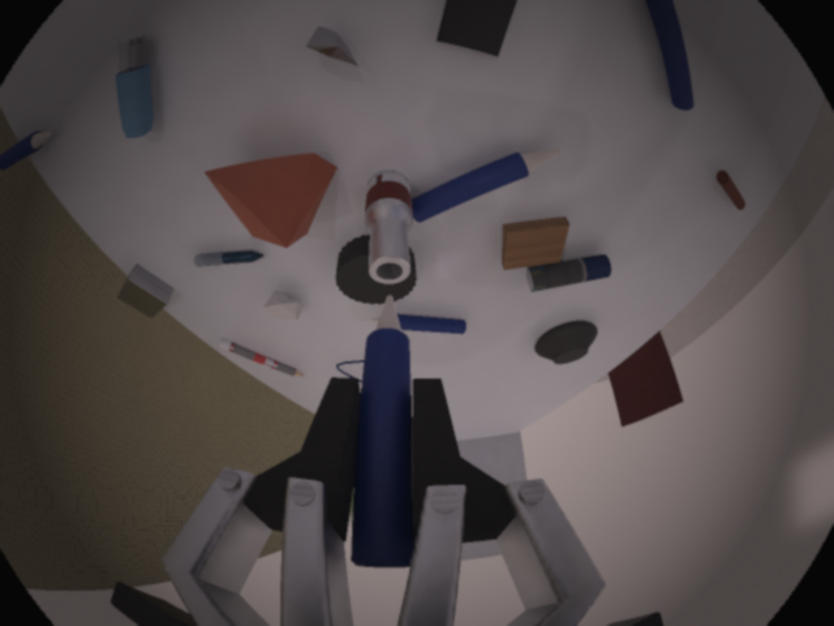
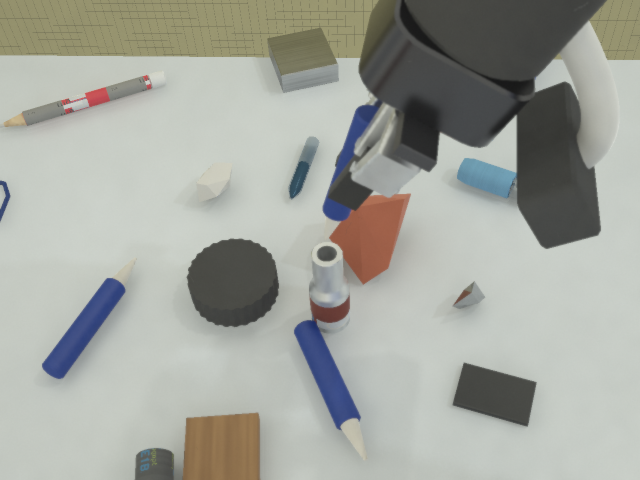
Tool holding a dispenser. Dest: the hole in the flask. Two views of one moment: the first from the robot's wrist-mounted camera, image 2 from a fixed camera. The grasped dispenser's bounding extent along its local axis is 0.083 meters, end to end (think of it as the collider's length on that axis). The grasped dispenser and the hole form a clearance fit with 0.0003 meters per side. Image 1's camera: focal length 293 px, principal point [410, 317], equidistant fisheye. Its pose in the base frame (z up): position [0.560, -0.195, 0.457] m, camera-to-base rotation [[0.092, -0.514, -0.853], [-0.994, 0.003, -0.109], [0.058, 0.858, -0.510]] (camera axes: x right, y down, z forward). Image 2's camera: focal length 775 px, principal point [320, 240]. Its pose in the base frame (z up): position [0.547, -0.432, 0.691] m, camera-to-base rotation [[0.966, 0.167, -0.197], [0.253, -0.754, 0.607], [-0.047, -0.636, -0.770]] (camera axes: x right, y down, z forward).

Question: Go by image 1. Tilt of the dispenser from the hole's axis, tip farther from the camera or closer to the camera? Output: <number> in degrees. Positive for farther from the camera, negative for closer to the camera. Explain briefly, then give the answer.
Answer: If it were straight, the dispenser would be seen about 55° from end-on
It's seen about 40° from end-on
Its rear end leans 55 - 40 = 15° closer to the camera, so its tip points farther from the camera
=> 15
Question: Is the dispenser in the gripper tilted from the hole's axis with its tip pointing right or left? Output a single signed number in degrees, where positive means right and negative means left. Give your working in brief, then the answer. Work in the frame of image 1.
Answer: Tip at [389, 297]
50 mm back along its center line: [385, 429]
If it were straight, that would be at [394, 442]
The difference has a component of 8.4 px left
At about 3.76 px/mm, that's 8.4 / 3.76 = 2.2 mm
Its rear end leans asin(2.2 / 50) = 3° that way, so its tip points right
=> 3
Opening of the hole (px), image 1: [389, 271]
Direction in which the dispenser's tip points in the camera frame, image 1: [-0.02, -0.69, 0.72]
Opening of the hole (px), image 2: [326, 253]
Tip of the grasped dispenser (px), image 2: [325, 238]
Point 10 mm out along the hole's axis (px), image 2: [325, 241]
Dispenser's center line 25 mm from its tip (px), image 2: [337, 205]
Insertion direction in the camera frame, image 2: [0.05, 0.64, 0.77]
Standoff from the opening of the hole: 11.9 mm
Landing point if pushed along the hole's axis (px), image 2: [326, 253]
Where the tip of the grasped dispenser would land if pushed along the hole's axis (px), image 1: [389, 271]
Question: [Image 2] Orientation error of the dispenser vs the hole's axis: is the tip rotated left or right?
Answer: Left
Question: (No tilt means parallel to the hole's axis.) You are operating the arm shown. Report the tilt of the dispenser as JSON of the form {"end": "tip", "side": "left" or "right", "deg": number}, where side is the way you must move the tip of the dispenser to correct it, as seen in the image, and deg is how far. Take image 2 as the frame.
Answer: {"end": "tip", "side": "right", "deg": 15}
